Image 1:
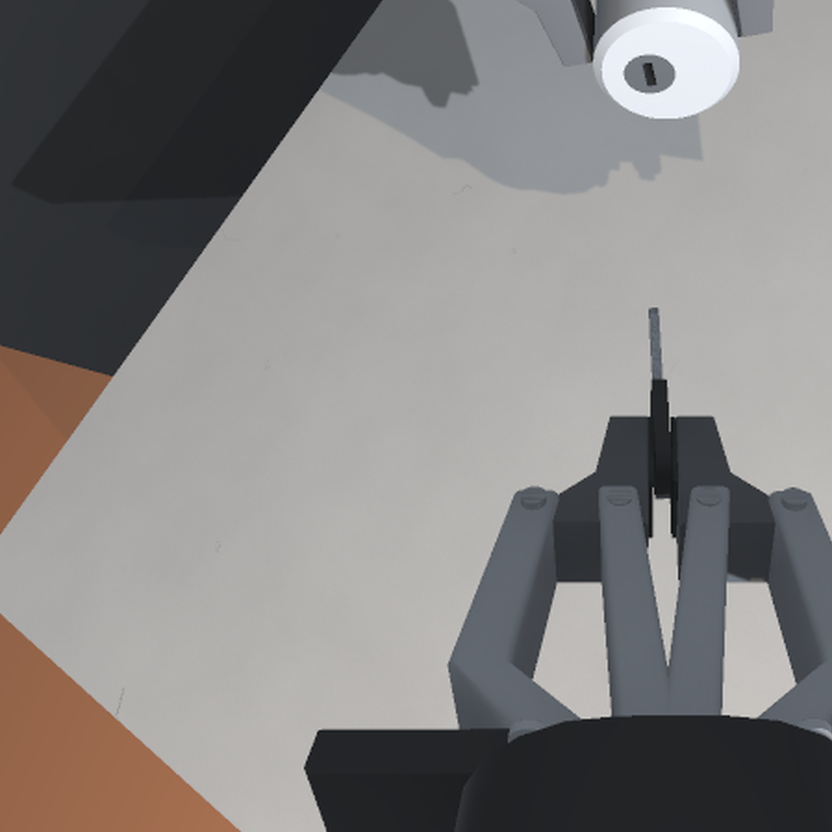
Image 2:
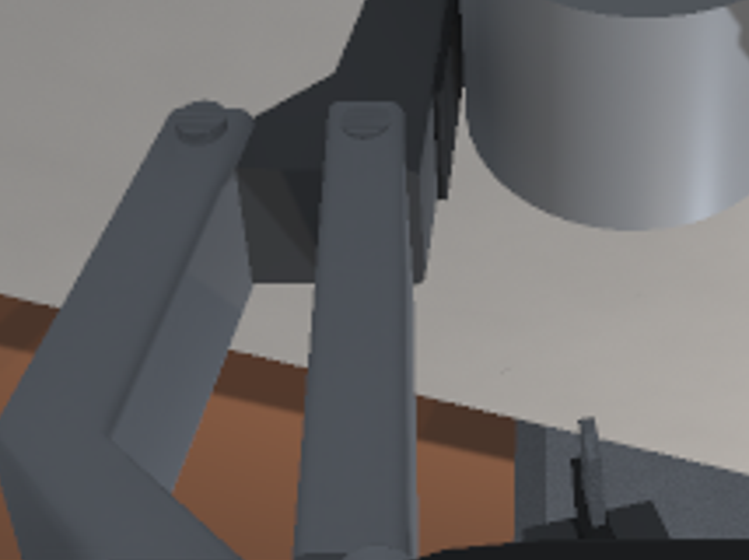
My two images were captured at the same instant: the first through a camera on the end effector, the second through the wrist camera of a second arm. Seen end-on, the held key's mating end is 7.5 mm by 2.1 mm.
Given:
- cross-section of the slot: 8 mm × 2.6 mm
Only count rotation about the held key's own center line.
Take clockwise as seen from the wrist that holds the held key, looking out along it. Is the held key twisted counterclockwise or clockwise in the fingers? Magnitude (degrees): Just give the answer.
0°
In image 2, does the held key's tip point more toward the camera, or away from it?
toward
